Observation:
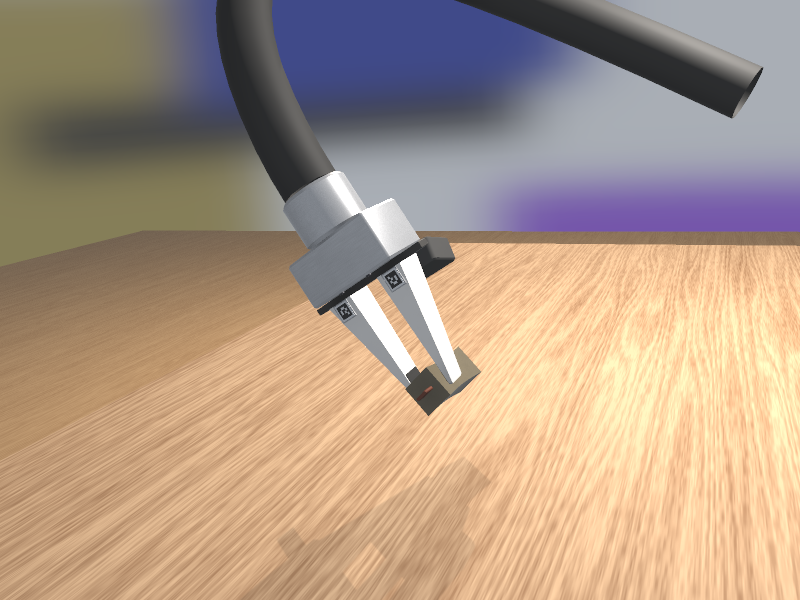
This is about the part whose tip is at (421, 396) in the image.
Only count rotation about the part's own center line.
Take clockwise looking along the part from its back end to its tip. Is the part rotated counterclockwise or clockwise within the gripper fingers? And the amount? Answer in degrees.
15 degrees clockwise

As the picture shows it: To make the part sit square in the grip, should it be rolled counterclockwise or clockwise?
Clockwise

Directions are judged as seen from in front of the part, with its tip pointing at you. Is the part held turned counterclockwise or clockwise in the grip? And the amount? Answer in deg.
15 degrees counterclockwise

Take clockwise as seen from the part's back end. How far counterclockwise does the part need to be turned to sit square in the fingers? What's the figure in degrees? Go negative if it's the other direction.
15
